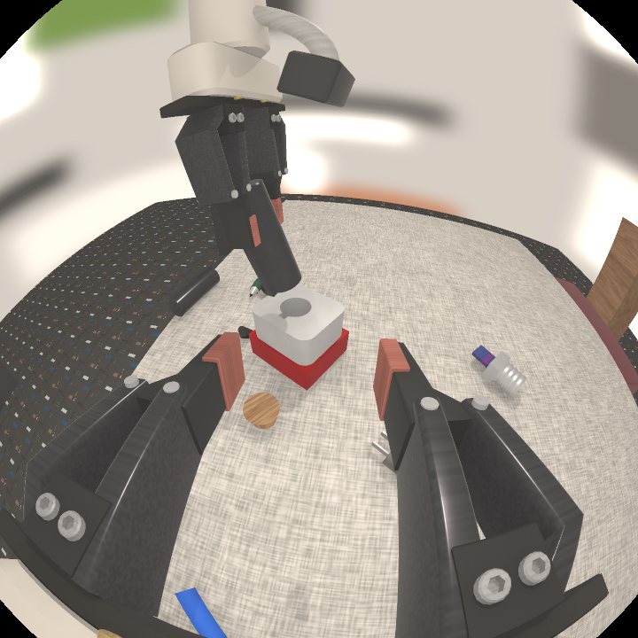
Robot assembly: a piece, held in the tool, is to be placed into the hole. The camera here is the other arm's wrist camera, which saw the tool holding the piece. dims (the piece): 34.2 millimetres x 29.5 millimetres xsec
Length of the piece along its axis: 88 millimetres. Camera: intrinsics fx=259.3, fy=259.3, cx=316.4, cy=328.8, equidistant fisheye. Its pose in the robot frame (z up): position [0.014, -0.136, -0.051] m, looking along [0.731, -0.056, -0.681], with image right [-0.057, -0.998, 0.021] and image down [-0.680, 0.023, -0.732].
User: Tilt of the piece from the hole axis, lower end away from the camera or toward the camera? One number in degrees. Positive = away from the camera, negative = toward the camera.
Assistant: 2
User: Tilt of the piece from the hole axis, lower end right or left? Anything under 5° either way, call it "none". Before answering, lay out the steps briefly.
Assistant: Lower end at x=285, y=282
50 mm back along its center line: x=262, y=231
If it were straight, that would be at x=282, y=226
The difference has a component of 20.7 px left
At about 1.34 px/mm, that's 20.7 / 1.34 = 15.4 mm
Its upper end leans asin(15.4 / 50) = 18° that way, so its lower end points right
Answer: Right
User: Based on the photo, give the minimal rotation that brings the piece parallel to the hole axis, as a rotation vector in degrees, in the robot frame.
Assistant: [18, 3, 0]
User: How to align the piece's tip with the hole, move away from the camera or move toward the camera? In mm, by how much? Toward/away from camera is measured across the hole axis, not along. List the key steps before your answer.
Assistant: Lower end at x=285, y=282, hole at x=295, y=306
Gap along the axis ≈ 32.0 mm
Pushed straight in, it lands at x=287, y=311
Its miss has a component of 4.3 px toward the camera
Scale that way ≈ 0.67 px/mm
Offset = 4.3 / 0.67 = 6.4 mm
Answer: Away, 6.4 mm
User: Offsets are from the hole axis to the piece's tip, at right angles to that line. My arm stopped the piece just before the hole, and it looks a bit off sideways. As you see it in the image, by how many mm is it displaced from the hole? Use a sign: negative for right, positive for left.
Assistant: +7.7 mm
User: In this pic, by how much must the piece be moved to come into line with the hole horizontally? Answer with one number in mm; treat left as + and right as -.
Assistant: -7.7 mm
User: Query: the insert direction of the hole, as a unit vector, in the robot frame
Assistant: [0.00, 0.00, -1.00]
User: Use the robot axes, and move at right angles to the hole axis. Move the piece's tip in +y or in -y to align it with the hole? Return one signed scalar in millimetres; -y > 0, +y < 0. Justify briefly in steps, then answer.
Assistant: Move right ≈ 7.7 mm, along [0.05, -1.00, 0.00]
Move away from the camera ≈ 6.4 mm, along [1.00, 0.05, 0.00]
y: 7.7 × -1.0 + 6.4 × 0.05 = -7.4 mm
Answer: 7.4
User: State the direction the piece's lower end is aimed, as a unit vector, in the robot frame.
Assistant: [0.05, -0.31, -0.95]
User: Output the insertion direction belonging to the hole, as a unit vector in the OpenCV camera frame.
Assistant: [-0.02, 0.73, 0.68]
